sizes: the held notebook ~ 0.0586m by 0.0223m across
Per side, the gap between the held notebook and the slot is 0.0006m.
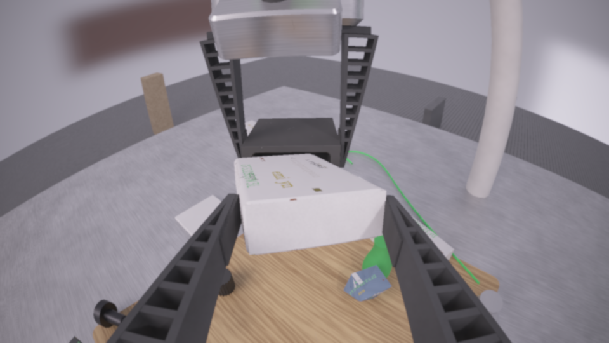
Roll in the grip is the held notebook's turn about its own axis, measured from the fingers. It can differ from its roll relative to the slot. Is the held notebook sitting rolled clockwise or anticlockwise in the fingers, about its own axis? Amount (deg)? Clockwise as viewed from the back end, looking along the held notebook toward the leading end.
Anticlockwise, 1 degree
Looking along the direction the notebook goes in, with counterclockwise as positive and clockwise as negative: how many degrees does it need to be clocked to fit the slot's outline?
2°
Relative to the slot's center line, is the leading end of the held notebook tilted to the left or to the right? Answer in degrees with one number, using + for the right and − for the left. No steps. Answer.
-13
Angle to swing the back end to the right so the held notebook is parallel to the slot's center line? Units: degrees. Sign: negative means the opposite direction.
-13
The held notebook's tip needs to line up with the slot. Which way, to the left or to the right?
Right
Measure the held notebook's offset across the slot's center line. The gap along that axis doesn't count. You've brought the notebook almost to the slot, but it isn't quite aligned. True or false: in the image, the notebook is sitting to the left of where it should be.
True
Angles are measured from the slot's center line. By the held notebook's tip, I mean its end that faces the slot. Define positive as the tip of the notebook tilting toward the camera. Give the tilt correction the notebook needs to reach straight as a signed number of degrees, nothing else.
17
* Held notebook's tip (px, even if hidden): (274, 170)
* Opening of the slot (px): (291, 167)
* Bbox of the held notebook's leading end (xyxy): [234, 154, 312, 187]
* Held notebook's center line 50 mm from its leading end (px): (289, 188)
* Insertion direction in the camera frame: [0.02, -0.43, 0.90]
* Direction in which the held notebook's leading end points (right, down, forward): [-0.27, -0.20, 0.94]
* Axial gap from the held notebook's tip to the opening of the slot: 10.7 mm
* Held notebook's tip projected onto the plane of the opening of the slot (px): (276, 164)
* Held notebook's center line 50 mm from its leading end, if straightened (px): (265, 208)
